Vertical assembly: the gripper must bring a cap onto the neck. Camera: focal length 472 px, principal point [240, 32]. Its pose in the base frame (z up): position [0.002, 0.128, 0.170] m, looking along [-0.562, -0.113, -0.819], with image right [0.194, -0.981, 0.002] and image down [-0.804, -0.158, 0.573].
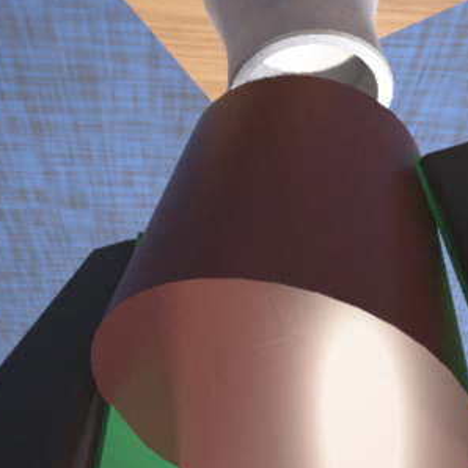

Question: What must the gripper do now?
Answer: Swing the cap's back end 10° to the right and 12° away from the viewer, pivoting on its leading end. Shift the cap 3 mm to the right and 1 mm toward the viewer. Then slide it straight on.
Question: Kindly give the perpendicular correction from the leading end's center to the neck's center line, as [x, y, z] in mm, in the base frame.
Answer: [2.1, -2.6, 0.0]
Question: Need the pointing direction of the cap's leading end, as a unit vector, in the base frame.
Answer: [-0.12, -0.23, -0.97]
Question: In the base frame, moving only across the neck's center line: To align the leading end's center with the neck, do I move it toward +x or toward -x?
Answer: +x
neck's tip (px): [310, 99]
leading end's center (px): [300, 175]
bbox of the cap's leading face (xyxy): [189, 73, 424, 258]
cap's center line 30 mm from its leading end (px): [271, 407]
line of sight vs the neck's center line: 44°
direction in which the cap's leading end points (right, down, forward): [0.20, -0.42, 0.89]
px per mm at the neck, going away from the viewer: 4.4
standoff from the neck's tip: 14 mm
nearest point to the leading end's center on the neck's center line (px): [322, 168]
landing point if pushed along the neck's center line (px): [291, 106]
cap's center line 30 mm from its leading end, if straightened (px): [335, 440]
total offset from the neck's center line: 3 mm
